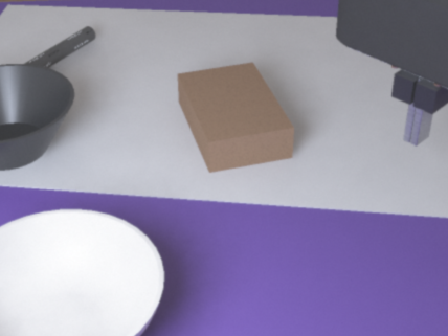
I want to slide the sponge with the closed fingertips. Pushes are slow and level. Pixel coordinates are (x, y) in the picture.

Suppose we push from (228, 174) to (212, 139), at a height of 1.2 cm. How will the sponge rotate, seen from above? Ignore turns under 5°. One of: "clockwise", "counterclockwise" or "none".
clockwise
